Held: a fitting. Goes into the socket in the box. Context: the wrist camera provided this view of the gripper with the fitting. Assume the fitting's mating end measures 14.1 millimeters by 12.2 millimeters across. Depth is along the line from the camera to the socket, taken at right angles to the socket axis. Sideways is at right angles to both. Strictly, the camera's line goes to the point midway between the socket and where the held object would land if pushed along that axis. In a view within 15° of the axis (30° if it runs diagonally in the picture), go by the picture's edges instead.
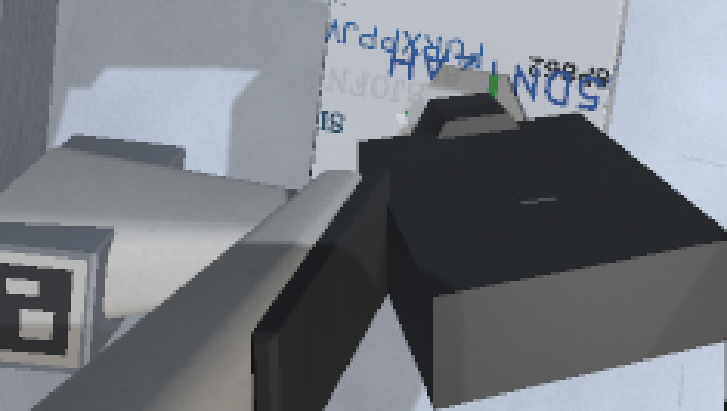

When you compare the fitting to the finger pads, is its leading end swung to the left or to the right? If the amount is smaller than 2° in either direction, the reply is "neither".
Left
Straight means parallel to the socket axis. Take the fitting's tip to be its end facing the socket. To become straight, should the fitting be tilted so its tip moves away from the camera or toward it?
It should be tilted so its tip moves toward the camera.
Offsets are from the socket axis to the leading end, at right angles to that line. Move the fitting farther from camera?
Yes
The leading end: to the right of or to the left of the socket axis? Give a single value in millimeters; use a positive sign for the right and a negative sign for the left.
0.3
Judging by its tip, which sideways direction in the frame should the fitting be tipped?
Right
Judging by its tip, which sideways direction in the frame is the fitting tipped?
Left
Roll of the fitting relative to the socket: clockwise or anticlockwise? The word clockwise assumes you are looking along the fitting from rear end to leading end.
Anticlockwise
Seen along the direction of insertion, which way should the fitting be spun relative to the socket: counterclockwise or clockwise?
It should be spun clockwise.
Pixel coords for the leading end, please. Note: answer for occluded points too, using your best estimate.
[458, 144]
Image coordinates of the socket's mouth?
[466, 127]
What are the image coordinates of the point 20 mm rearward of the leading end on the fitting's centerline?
[501, 199]
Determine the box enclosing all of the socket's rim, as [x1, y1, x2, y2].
[405, 70, 526, 182]
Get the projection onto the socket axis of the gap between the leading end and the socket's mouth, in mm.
7.4
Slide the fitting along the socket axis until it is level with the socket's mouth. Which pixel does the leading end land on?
[473, 118]
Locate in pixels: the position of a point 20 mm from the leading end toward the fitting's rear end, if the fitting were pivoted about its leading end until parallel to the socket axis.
[408, 232]
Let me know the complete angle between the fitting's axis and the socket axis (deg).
28
